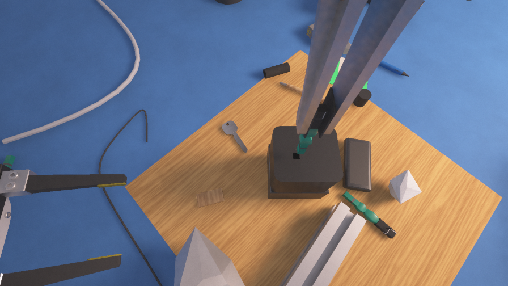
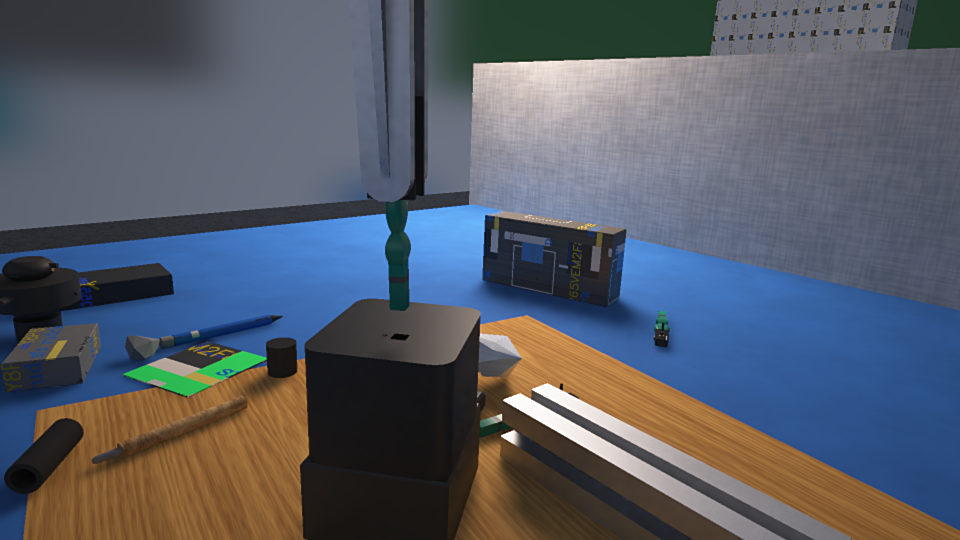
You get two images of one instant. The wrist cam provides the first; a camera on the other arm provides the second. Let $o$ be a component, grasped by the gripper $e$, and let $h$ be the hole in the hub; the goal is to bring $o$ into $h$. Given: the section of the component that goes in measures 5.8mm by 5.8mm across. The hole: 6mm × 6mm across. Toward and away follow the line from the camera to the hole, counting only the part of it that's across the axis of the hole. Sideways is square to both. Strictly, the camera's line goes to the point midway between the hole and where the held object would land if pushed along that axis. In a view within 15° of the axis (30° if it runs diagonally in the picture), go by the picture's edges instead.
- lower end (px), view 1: (300, 150)
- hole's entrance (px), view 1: (296, 155)
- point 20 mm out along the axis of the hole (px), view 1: (300, 147)
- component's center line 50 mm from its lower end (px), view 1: (313, 121)
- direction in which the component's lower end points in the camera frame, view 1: [0.00, 0.43, 0.90]
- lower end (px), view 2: (399, 308)
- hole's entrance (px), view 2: (399, 336)
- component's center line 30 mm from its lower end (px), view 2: (397, 228)
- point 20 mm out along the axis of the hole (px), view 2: (400, 285)
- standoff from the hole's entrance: 10.7 mm
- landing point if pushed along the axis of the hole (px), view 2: (399, 335)
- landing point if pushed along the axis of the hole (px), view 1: (298, 155)
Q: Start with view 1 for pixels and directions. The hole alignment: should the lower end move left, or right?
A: left
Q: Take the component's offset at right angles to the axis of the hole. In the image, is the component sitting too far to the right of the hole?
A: Yes
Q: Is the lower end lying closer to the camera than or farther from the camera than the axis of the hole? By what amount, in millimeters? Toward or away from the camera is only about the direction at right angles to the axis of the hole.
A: farther, 1.4 mm
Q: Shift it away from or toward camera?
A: Toward
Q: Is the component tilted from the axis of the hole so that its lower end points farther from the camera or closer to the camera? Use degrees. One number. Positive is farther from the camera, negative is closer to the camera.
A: -1
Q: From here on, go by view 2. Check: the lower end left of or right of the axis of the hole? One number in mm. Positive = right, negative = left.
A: -0.1
